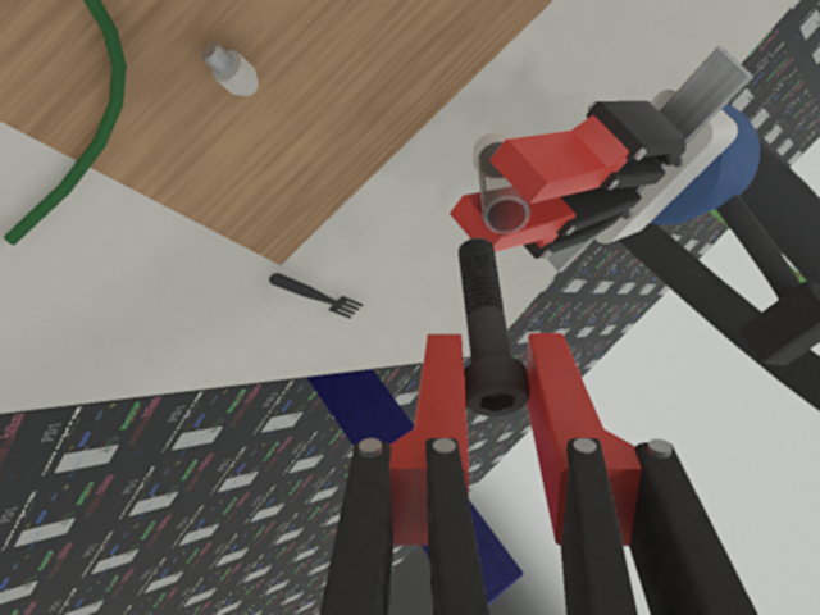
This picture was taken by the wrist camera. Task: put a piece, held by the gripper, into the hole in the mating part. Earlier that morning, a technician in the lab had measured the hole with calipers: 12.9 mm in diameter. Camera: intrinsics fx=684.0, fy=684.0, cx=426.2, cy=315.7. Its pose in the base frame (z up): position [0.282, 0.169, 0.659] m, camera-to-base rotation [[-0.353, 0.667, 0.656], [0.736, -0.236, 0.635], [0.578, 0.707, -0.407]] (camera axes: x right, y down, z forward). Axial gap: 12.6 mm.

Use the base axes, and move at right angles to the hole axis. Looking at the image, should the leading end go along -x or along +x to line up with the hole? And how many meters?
0.0073 m -x
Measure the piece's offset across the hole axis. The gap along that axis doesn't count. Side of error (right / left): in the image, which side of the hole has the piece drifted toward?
Left
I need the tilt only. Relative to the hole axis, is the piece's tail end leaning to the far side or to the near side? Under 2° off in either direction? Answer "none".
Far side
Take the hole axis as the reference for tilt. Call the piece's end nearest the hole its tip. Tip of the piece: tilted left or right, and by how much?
Left by 2°
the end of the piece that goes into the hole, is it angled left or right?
left
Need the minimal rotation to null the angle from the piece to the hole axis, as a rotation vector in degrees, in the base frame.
[6, -5, -4]
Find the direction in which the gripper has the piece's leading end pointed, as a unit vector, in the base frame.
[-0.12, 0.52, -0.84]
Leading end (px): (475, 249)
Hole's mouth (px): (506, 216)
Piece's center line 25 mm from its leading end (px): (484, 310)
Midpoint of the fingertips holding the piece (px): (494, 365)
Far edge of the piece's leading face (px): (477, 260)
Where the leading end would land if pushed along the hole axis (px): (473, 225)
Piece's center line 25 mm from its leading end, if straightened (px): (480, 302)
